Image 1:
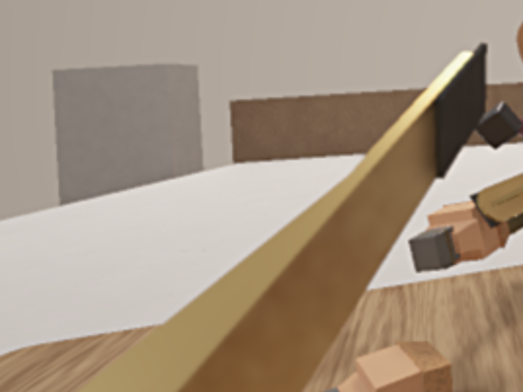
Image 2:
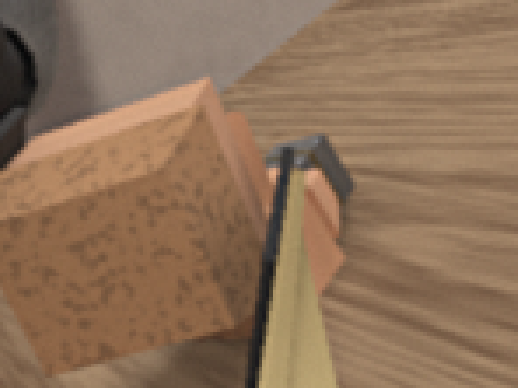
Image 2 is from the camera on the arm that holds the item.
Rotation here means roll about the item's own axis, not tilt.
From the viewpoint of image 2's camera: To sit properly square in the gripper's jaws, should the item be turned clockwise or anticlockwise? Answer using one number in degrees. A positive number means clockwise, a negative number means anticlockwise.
28
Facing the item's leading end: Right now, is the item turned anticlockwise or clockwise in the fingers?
Clockwise
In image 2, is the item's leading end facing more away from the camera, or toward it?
Away
